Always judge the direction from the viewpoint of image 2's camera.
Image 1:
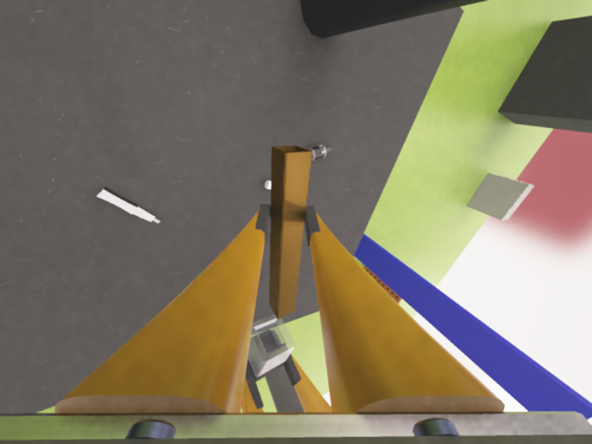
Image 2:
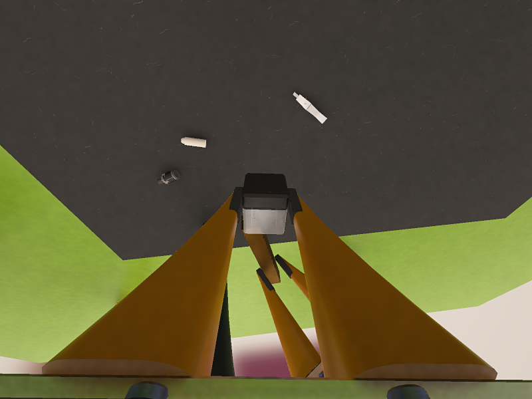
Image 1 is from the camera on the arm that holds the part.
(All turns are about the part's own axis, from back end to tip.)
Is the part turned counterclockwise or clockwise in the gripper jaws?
Clockwise
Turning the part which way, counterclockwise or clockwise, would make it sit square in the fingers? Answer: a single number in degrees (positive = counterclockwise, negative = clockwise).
+30
